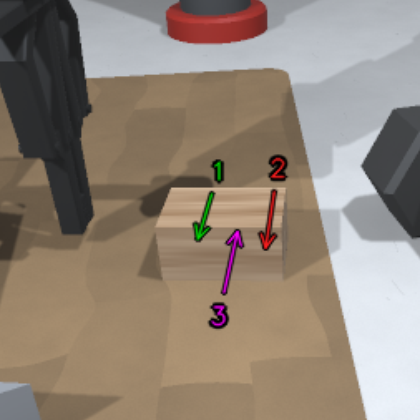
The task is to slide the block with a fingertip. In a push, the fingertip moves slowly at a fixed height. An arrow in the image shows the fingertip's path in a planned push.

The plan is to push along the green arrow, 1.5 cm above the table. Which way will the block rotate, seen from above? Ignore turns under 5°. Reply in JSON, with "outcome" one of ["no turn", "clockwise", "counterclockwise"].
{"outcome": "counterclockwise"}
